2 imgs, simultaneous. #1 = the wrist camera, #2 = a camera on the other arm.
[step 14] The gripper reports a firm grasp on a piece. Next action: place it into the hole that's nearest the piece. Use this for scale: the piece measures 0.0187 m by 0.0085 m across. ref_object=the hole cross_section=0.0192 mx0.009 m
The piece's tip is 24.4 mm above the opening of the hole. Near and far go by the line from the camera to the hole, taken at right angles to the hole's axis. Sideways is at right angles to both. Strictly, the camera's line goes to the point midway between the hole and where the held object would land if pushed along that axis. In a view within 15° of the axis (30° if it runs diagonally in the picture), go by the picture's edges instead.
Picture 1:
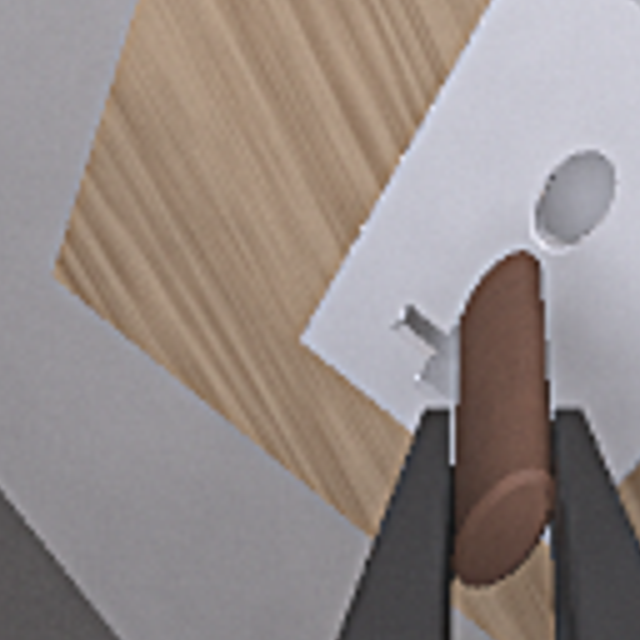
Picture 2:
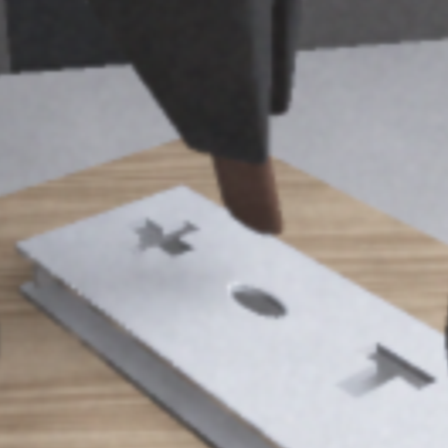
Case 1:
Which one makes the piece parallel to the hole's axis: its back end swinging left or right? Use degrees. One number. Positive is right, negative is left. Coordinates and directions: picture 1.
-23
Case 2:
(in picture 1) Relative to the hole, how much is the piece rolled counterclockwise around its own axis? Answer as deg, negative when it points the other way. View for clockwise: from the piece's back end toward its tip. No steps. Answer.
5
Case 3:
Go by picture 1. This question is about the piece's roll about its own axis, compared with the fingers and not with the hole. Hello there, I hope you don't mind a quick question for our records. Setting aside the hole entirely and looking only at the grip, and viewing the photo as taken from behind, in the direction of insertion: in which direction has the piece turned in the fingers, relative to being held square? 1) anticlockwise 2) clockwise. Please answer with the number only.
2
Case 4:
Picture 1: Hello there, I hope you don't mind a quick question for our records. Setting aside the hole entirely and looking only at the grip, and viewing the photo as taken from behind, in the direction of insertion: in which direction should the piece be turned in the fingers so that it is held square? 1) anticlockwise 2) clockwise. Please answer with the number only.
1
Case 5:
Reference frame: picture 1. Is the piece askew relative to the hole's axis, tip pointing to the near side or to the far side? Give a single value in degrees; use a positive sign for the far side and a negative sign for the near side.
19
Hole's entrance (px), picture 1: (571, 203)
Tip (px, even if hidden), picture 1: (499, 304)
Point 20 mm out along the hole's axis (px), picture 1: (503, 278)
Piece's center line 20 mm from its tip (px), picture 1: (500, 399)
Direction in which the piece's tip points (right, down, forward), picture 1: [0.01, -0.62, 0.78]
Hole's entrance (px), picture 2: (257, 299)
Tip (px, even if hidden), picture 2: (253, 214)
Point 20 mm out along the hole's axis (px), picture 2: (258, 228)
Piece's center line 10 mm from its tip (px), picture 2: (247, 190)
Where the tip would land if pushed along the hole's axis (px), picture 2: (251, 302)
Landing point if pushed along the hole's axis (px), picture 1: (582, 211)
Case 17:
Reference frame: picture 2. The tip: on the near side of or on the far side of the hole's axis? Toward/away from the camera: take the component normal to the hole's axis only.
Near side
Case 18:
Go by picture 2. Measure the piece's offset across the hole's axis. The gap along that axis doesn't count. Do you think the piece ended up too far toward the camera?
Yes
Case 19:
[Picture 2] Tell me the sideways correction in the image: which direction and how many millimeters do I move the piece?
Right, 1.3 mm
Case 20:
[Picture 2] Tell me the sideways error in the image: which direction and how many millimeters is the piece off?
Left, 1.3 mm
